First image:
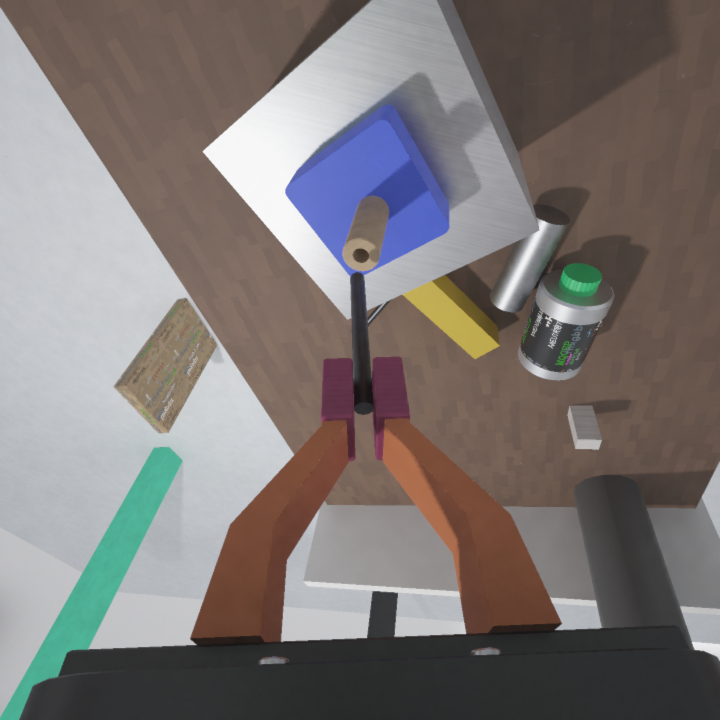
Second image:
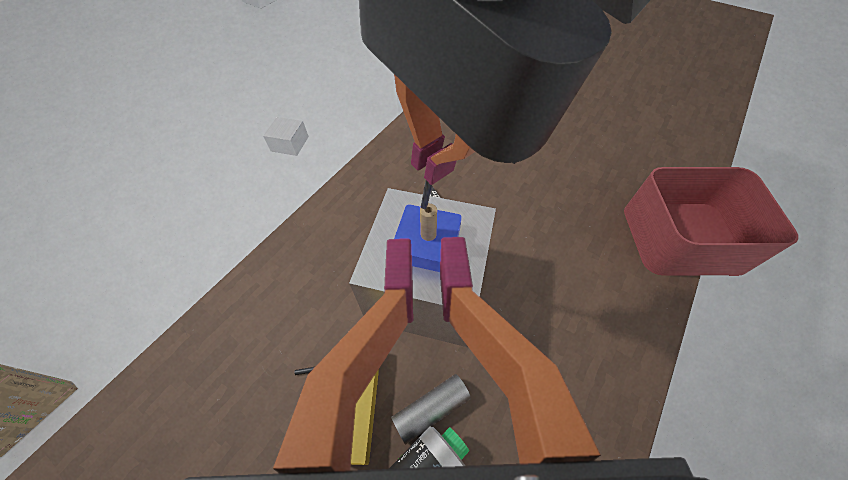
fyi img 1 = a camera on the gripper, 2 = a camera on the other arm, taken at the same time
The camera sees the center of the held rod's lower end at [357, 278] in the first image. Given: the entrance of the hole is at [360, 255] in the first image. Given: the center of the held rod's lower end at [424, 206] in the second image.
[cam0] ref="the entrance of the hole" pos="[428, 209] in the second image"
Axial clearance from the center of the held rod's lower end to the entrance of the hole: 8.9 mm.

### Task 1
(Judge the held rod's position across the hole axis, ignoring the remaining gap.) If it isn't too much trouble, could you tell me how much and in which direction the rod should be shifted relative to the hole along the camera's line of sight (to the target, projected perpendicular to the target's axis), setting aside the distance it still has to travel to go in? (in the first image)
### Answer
4.8 mm toward the camera
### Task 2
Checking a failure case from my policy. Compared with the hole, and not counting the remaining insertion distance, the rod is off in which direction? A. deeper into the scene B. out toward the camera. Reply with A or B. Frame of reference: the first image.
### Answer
A
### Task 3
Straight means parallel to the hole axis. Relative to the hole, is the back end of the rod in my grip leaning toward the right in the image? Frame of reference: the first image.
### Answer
Yes
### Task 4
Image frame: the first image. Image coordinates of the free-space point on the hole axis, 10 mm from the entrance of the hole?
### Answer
[357, 269]
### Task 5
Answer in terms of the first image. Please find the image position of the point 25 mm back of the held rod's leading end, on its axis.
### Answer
[359, 318]
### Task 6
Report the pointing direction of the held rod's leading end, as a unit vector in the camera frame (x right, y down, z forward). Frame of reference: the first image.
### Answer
[-0.03, -0.71, 0.70]
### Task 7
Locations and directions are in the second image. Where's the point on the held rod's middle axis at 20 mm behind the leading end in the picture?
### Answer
[426, 193]
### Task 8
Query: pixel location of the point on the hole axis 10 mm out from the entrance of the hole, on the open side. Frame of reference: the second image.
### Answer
[428, 202]
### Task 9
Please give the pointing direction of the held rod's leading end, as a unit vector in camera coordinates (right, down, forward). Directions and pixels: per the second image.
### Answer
[-0.10, 0.42, 0.90]
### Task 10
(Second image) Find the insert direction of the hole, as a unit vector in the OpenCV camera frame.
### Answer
[0.01, 0.54, 0.84]
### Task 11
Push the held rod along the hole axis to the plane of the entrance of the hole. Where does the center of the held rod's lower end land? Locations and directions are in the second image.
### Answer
[424, 212]
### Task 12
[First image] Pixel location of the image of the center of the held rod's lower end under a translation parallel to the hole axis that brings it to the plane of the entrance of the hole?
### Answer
[360, 266]
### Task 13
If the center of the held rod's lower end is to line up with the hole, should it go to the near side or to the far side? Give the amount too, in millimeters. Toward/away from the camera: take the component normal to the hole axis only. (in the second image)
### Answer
3.1 mm to the far side
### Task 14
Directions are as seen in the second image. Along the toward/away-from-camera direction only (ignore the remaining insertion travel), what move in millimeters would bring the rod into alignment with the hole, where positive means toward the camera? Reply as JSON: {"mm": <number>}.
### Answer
{"mm": -3.1}
